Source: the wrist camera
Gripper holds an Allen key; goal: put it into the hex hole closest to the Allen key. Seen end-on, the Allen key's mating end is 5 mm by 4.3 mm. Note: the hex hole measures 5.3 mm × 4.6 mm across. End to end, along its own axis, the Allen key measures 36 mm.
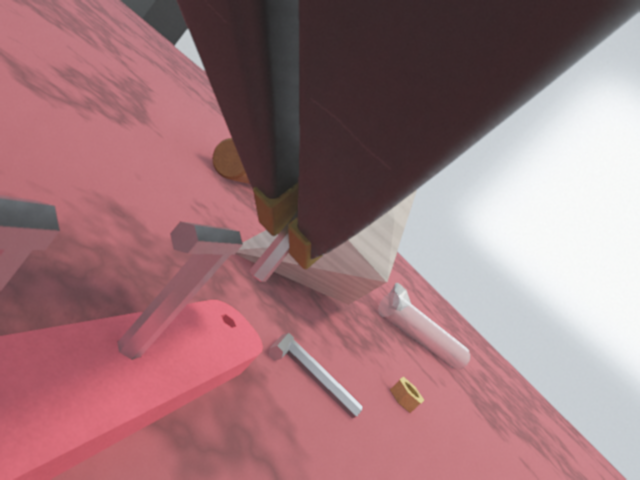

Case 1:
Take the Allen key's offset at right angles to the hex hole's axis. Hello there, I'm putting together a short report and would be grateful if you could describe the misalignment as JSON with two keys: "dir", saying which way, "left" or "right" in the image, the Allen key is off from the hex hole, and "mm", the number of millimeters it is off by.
{"dir": "left", "mm": 2.3}
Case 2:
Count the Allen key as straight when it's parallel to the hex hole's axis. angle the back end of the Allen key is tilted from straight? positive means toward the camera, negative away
-6°
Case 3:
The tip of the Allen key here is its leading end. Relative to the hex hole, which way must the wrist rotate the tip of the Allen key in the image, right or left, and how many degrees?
Left, 3 degrees
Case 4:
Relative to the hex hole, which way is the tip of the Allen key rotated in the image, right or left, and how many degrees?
Right, 3 degrees
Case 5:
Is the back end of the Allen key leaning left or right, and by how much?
Left, 3°
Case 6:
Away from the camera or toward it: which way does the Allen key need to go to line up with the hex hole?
away
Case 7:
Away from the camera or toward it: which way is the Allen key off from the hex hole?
toward
